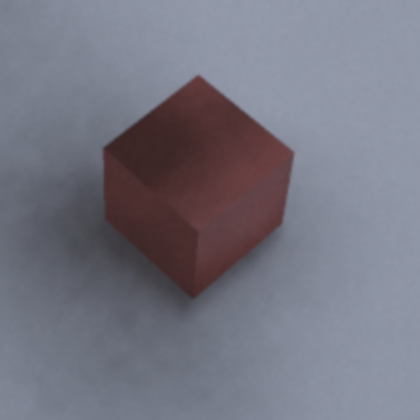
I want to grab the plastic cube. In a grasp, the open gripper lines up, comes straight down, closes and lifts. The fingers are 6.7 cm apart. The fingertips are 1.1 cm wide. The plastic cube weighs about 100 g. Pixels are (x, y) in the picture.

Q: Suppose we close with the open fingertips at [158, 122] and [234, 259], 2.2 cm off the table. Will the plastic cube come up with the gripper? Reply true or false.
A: true
